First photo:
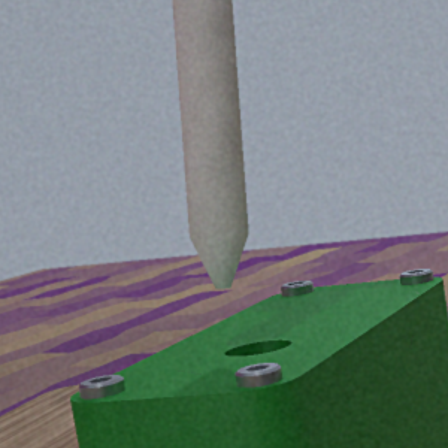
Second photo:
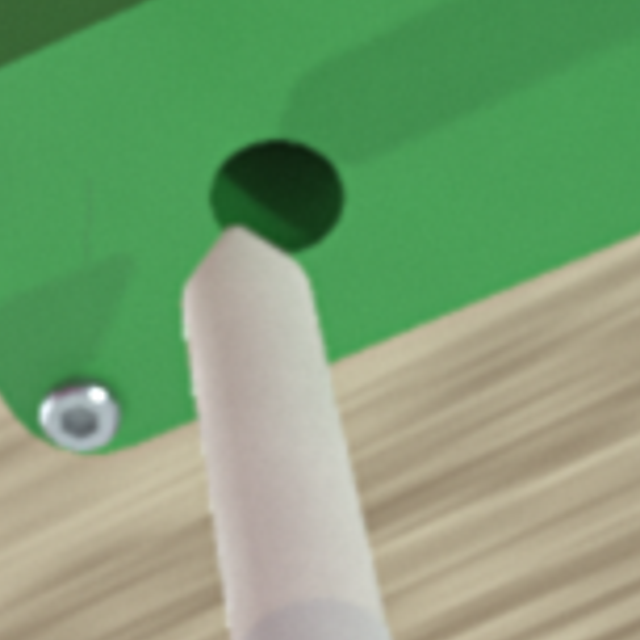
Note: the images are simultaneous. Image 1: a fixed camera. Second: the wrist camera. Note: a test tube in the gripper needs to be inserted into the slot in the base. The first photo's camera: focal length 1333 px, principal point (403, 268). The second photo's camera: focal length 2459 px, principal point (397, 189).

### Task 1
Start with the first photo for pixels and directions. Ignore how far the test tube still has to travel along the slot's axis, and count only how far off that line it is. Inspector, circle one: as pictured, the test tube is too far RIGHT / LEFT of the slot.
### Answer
Left
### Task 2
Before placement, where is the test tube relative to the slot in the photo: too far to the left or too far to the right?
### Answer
It's too far to the left.
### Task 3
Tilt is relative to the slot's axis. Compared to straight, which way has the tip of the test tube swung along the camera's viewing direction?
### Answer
Toward the camera
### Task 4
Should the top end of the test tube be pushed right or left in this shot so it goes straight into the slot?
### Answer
Left.
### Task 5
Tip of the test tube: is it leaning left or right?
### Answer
Left.
